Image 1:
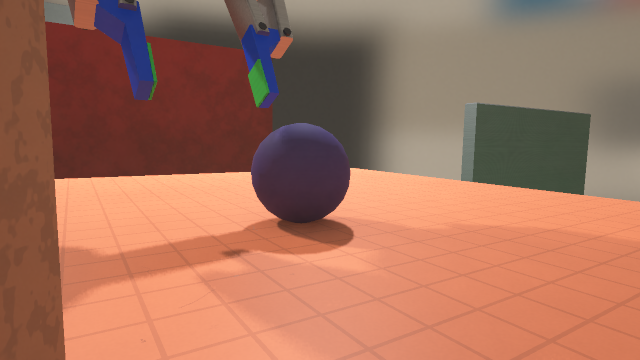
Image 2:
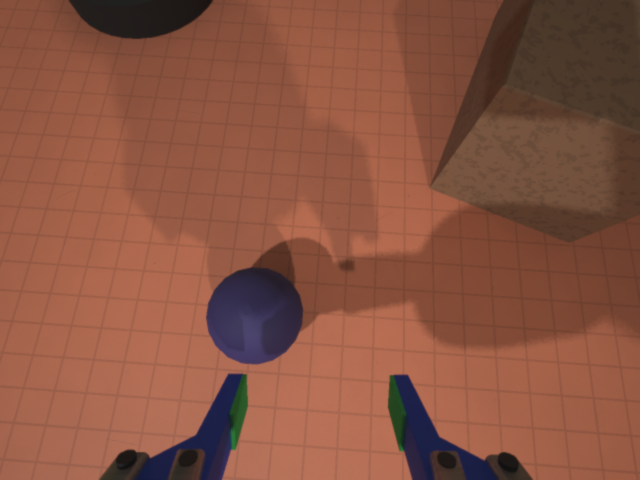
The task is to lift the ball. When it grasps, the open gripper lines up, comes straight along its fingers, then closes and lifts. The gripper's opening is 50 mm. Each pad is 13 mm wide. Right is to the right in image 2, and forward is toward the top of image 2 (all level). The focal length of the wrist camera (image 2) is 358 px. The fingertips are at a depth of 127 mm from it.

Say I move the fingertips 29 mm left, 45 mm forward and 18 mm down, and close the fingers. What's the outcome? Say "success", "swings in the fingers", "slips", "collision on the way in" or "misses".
slips

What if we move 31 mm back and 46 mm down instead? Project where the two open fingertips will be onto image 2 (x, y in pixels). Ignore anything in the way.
(263, 449) and (373, 450)
